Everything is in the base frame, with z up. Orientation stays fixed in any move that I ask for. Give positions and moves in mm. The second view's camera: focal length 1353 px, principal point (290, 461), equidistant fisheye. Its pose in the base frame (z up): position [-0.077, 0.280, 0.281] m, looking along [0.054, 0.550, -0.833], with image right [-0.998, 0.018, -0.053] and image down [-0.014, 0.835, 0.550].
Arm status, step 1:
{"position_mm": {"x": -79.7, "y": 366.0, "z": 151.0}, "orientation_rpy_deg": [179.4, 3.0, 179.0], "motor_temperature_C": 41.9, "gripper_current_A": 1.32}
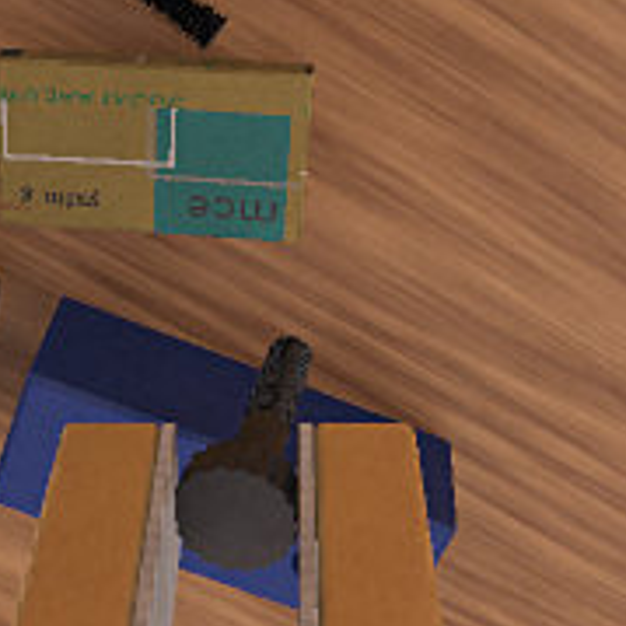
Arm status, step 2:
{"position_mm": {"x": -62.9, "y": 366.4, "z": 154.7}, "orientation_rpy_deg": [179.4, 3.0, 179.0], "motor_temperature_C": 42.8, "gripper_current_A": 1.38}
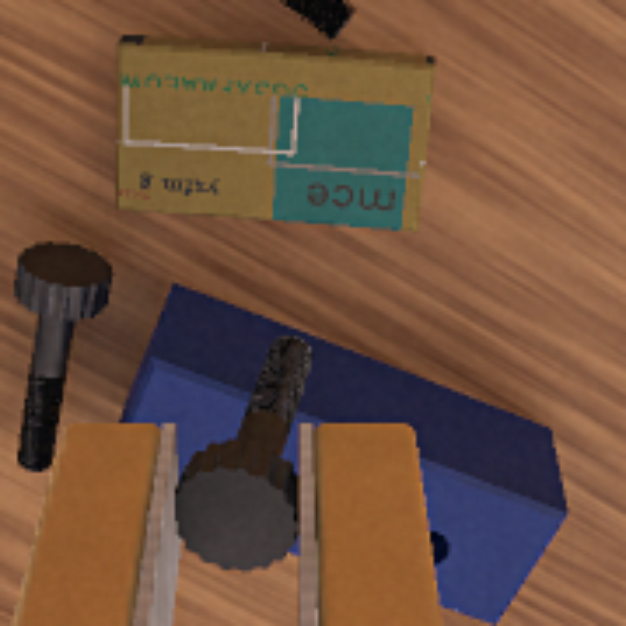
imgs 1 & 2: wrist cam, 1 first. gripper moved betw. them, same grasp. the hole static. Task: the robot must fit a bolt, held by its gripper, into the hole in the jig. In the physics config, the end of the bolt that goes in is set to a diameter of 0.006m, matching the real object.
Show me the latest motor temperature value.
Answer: 42.8 C
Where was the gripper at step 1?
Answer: {"x": -79.7, "y": 366.0, "z": 151.0}
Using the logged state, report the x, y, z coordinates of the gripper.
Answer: {"x": -62.9, "y": 366.4, "z": 154.7}
